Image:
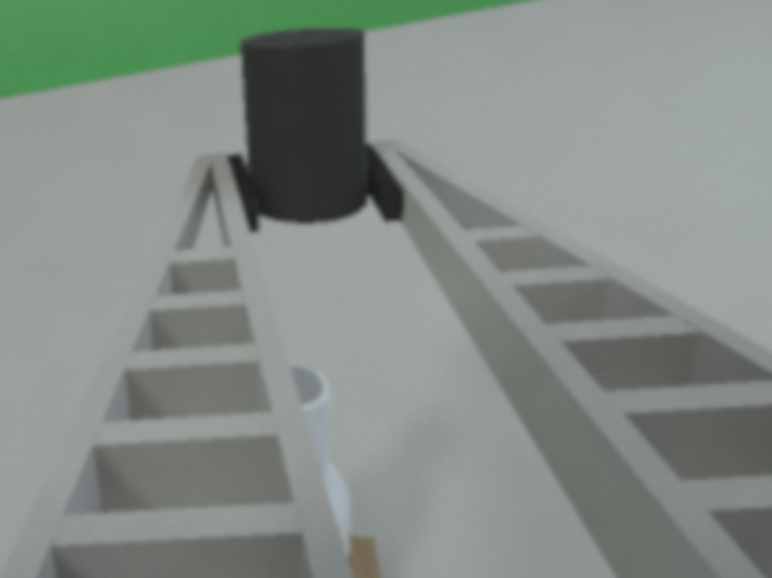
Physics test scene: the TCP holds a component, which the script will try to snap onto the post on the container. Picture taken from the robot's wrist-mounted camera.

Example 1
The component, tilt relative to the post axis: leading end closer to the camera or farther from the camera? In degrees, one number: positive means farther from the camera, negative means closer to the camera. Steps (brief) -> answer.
Leading end at (307, 203)
20 mm back along its center line: (302, 59)
If it were straight, that would be at (309, 64)
The difference has a component of 6.4 px farther from the camera
At about 2.39 px/mm, that's 6.4 / 2.39 = 2.7 mm
Its rear end leans asin(2.7 / 20) = 8° that way, so its leading end points closer to the camera
=> -8
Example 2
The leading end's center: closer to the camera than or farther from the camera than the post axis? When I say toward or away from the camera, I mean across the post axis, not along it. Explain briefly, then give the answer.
Leading end at (307, 203), post at (293, 384)
Gap along the axis ≈ 42.5 mm
Pushed straight on, it lands at (305, 437)
Its miss has a component of 51.1 px closer to the camera
Scale that way ≈ 4.2 px/mm
Offset = 51.1 / 4.2 = 12.2 mm
=> closer
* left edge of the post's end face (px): (257, 382)
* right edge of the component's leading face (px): (367, 202)
